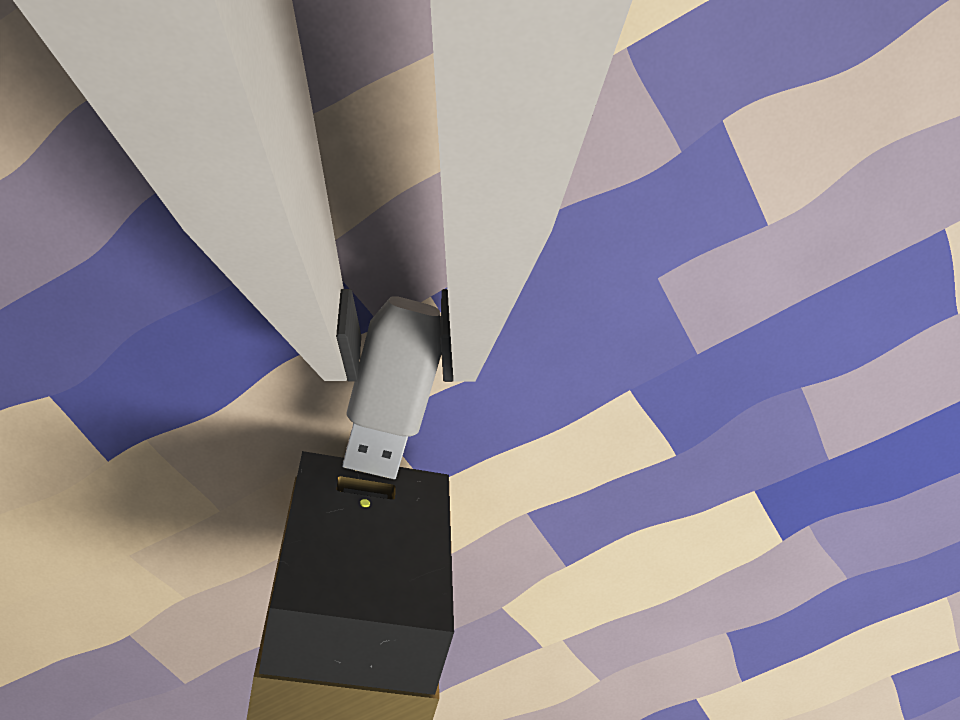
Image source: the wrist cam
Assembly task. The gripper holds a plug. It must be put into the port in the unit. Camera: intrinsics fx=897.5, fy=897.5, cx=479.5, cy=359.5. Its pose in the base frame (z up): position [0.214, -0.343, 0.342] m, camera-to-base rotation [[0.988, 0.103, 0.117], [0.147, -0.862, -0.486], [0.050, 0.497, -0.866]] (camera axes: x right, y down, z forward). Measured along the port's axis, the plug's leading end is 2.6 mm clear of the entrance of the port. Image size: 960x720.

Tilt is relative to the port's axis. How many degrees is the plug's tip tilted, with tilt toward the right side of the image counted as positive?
-3°

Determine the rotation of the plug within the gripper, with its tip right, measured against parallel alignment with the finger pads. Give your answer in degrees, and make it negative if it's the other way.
-16

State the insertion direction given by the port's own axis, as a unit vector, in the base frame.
[-0.09, -1.00, 0.00]

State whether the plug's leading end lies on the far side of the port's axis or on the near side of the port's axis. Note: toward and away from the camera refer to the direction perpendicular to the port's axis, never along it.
far side

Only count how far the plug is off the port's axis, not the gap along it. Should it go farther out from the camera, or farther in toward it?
Farther in toward the camera, 3.5 mm.

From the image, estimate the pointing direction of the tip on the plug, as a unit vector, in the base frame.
[-0.14, -0.98, 0.12]

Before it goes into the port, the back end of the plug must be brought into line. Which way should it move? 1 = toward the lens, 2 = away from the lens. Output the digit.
1

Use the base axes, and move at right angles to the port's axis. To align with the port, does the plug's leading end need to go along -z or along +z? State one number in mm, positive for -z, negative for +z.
-3.5

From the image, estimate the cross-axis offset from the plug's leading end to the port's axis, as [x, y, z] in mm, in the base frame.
[0.0, 0.0, 3.5]

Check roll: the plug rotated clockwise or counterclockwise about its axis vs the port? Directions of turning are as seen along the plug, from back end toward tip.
clockwise

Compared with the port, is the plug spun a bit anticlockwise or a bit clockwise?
clockwise

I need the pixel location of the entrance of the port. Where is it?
(366, 487)

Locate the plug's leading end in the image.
(369, 468)

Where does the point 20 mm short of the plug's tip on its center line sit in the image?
(391, 388)

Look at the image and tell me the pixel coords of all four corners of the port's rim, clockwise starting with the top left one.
(338, 476), (395, 485), (394, 500), (336, 491)

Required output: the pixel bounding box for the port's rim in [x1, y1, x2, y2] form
[336, 476, 395, 500]

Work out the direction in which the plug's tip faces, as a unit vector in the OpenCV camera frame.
[-0.28, 0.89, 0.35]

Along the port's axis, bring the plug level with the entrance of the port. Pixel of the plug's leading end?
(367, 478)
